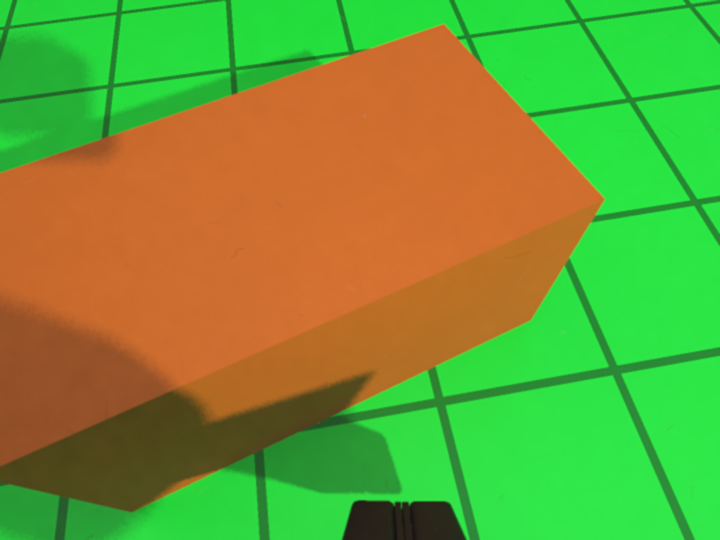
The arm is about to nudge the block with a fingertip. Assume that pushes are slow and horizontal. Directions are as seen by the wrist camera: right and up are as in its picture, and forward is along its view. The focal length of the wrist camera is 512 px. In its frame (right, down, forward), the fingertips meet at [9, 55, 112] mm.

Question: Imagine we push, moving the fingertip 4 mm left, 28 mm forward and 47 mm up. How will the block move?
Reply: It slides, and turns counterclockwise by about 20° (seen from above).
